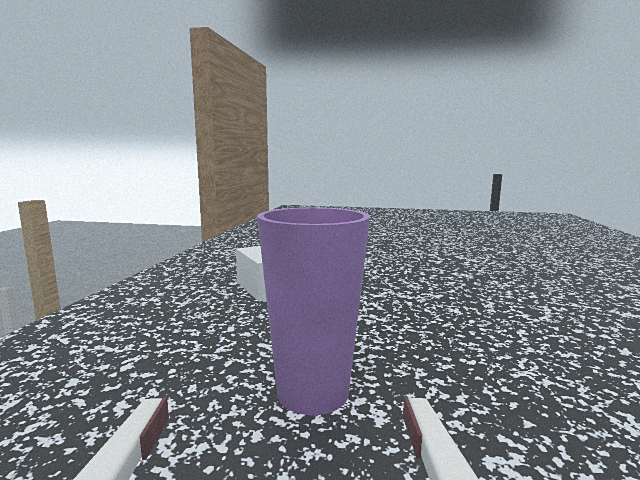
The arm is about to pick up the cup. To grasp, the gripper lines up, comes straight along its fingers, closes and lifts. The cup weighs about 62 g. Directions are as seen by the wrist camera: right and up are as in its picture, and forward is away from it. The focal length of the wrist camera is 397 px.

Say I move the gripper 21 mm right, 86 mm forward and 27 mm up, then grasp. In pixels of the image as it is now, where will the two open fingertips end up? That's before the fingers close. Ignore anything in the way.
[260, 298] and [408, 298]

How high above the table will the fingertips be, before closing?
64 mm

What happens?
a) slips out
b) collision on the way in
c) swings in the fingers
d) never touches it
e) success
e
